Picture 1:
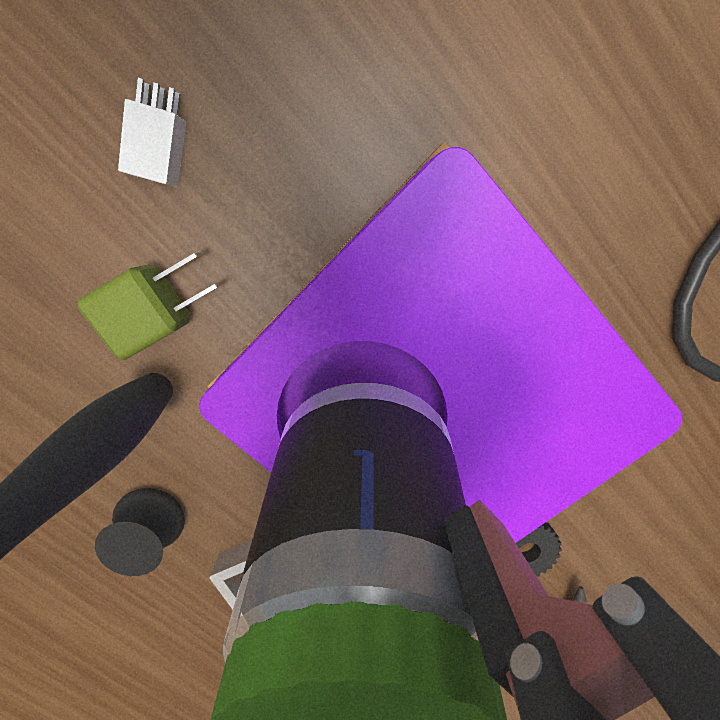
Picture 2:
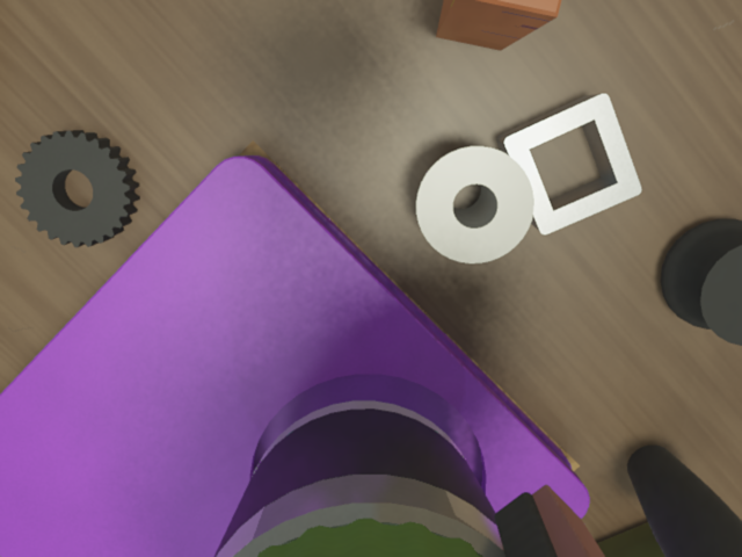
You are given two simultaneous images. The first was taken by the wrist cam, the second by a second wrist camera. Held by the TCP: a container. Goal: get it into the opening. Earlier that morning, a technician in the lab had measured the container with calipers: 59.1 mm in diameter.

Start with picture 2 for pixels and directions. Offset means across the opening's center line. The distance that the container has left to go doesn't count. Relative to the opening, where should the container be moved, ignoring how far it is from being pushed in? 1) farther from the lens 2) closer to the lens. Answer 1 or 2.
1
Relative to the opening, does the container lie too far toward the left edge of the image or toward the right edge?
It lies too far toward the left edge.
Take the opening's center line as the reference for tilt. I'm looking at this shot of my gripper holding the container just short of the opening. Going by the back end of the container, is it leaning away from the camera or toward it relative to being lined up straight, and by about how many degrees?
Toward the camera, 11°
